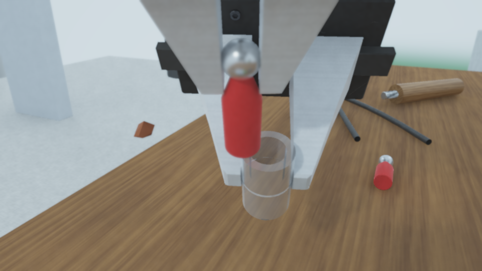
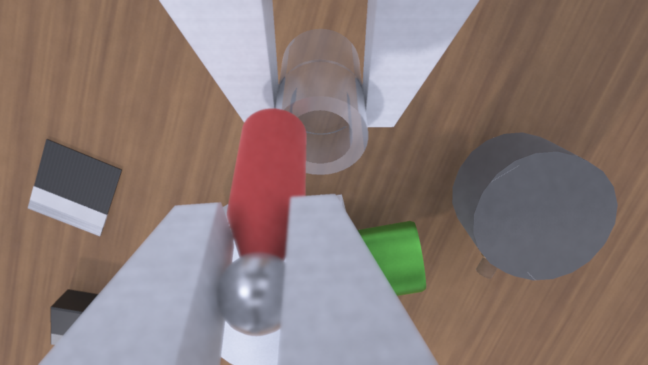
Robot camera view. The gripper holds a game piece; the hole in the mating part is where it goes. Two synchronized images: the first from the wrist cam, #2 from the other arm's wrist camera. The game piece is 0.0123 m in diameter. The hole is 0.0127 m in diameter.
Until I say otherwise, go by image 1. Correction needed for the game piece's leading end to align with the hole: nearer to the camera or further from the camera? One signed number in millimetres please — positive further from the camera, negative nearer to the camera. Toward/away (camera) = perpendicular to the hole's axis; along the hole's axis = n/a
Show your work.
Image 1: leading end at (242, 145), hole at (267, 150)
Image 2: leading end at (274, 133), hole at (320, 138)
Let g be the gap along the axis, d the offset away from image 1's camera, and s the offset to the right in image 1
s ≈ -8.6 mm
In image 1 it looks 1.3 mm out along the axis: 0.67 g + 0.74 d + 0.04 s = 1.3
In image 2 it looks -0.8 mm out along the axis: 0.59 g - 0.81 d - 0.06 s = -0.8
Solving: g = 0.4 mm, d = 1.9 mm
=> -1.9

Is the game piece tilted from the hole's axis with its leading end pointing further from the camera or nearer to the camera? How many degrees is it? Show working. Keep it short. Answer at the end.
If it were straight, the game piece would be seen about 43° from end-on
It's seen about 41° from end-on
Its back end leans 43 - 41 = 2° nearer to the camera, so its leading end points further from the camera
=> Further, 2°
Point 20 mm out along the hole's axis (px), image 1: (269, 104)
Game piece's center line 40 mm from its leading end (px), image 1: (240, 43)
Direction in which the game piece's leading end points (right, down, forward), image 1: [0.02, 0.67, 0.74]
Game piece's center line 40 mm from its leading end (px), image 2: (255, 325)
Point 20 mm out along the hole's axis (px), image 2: (319, 211)
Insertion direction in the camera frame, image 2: [0.00, -0.66, 0.75]
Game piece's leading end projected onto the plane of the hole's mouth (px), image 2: (274, 132)
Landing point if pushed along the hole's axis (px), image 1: (242, 145)

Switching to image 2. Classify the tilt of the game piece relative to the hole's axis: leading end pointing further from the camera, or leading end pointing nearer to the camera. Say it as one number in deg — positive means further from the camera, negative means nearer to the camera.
-2
